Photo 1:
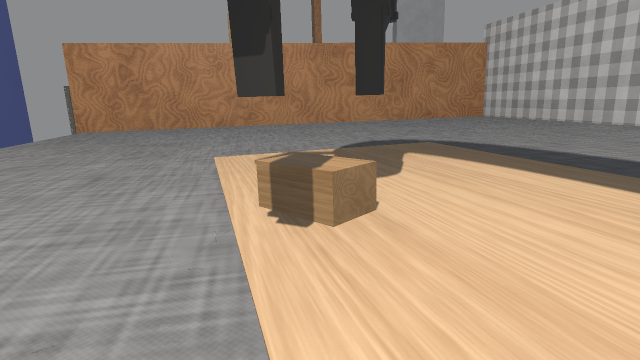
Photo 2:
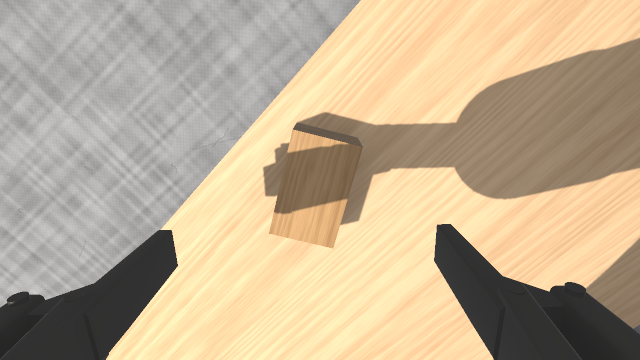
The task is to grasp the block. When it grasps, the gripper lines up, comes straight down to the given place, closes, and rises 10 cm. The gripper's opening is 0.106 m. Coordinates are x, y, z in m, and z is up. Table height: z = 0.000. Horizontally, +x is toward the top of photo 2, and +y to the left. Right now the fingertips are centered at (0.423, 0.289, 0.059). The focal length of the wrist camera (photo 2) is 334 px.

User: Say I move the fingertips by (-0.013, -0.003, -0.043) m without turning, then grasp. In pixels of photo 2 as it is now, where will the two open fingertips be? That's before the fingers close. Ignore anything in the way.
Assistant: (217, 230) and (413, 226)

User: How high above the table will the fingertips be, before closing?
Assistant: 0.016 m

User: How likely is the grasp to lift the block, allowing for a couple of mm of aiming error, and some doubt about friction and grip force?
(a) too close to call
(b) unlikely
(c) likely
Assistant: c

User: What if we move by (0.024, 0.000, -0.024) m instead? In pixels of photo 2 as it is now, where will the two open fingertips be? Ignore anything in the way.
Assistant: (191, 176) and (423, 170)

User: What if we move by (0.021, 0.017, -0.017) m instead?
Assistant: (147, 187) and (388, 181)

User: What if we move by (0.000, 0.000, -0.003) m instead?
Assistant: (178, 244) and (432, 239)
